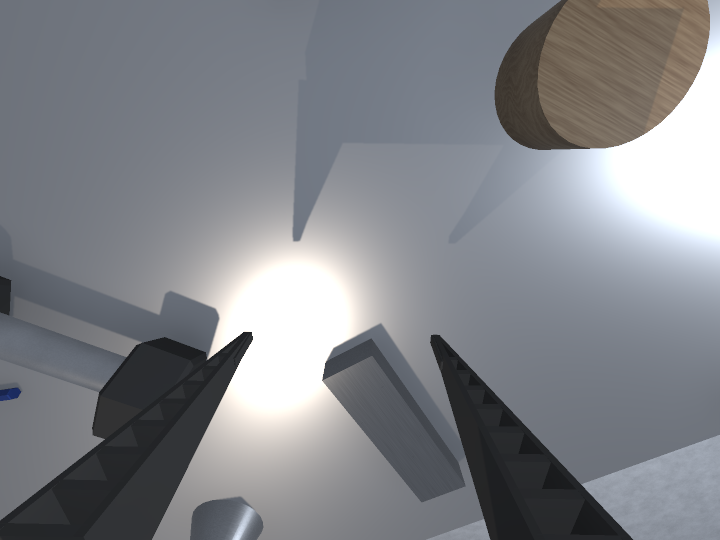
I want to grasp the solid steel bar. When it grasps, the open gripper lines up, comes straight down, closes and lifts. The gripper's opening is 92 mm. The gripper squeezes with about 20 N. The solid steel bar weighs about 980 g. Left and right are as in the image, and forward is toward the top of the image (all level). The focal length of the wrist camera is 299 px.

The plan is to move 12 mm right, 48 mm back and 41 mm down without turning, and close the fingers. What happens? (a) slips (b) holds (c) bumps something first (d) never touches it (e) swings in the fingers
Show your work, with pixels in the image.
Open fingertips: (299, 360) and (430, 362)
Their height above the table: 14 mm
Way in: clear.
The fingers overlap it by 6 mm from their tips.
They meet a corner or a slope.
That's too steep for friction to hold.
Answer: a

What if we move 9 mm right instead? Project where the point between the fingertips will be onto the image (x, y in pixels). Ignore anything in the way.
(358, 337)

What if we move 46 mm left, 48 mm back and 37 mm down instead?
(280, 365)

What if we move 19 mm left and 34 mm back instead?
(309, 388)

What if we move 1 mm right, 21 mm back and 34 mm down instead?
(348, 335)
